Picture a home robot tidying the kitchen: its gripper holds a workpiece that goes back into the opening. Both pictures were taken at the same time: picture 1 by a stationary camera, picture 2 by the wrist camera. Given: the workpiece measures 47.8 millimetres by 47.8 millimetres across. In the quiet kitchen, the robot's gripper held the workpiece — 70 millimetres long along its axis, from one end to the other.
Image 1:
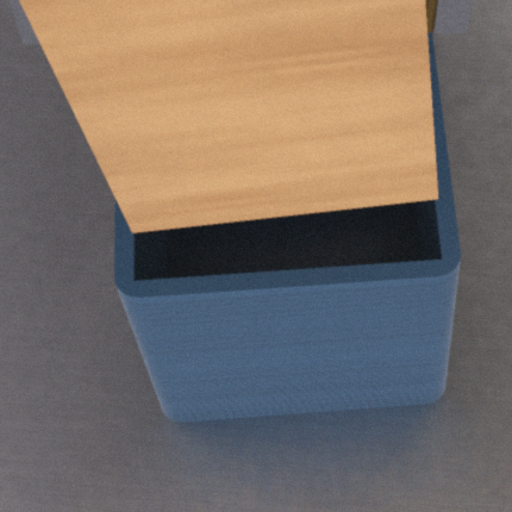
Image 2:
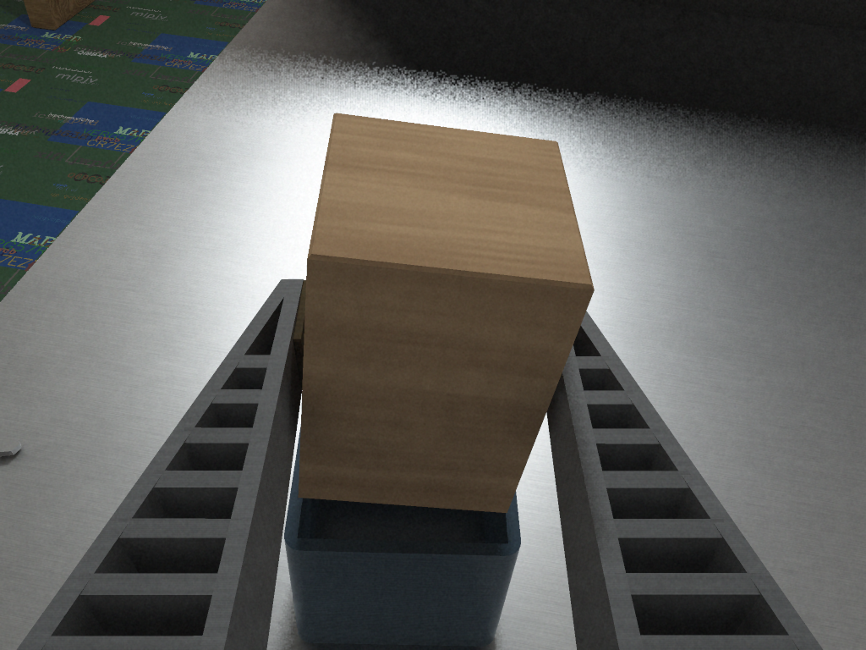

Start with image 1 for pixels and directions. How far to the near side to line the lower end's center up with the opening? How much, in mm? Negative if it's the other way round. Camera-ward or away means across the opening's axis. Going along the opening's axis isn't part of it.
+0.3
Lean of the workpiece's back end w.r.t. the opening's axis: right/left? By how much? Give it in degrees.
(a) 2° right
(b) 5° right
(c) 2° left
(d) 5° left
d
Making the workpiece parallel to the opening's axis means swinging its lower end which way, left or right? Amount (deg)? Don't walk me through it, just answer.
5° left
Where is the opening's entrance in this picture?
(281, 143)
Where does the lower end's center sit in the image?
(278, 94)
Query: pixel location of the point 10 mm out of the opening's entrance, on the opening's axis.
(277, 108)
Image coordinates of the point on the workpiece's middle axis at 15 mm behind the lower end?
(264, 34)
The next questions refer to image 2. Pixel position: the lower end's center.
(405, 424)
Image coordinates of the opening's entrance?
(405, 454)
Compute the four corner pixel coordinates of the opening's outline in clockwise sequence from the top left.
(319, 379), (494, 385), (508, 543), (297, 538)
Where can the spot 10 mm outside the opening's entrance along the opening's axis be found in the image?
(407, 430)
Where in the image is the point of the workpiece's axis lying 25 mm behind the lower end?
(418, 355)
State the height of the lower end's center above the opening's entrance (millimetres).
13.2
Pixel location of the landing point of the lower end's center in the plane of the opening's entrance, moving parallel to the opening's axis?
(403, 455)
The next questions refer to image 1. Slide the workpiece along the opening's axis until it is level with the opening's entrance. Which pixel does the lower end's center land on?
(283, 141)
